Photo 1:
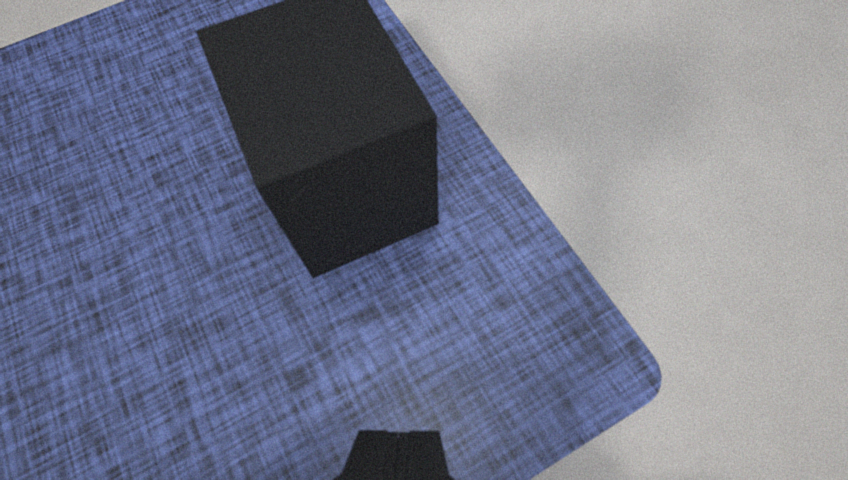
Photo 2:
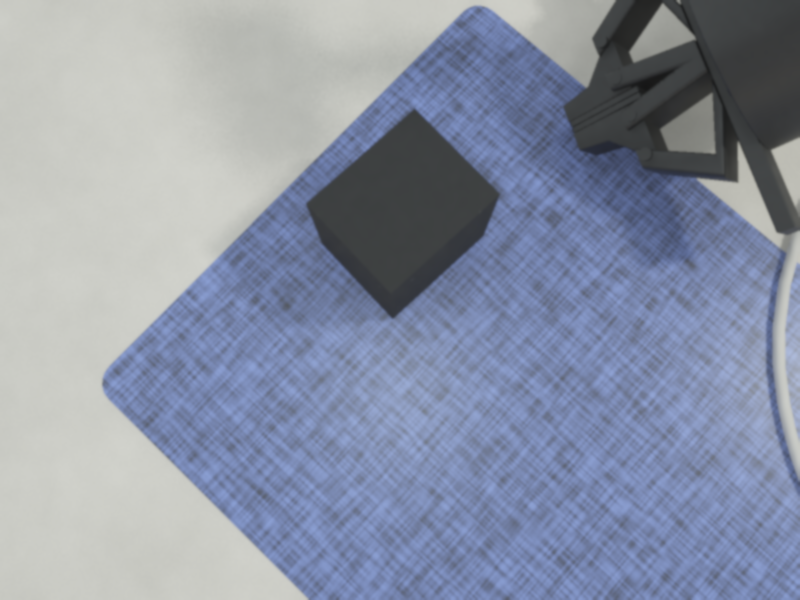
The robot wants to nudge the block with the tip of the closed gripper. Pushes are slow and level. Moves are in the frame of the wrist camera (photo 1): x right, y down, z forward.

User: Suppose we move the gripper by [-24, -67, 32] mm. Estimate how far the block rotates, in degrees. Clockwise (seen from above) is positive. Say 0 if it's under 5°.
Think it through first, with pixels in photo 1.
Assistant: The push goes from [400, 457] to [322, 184].
In photo 1, it goes mostly up.
The center of mass is at [331, 138]. Projected to the push's height, it's at [343, 175].
The push's line passes left of the center of mass.
Pushing up, left of the center of mass, turns it clockwise.
Answer: 29
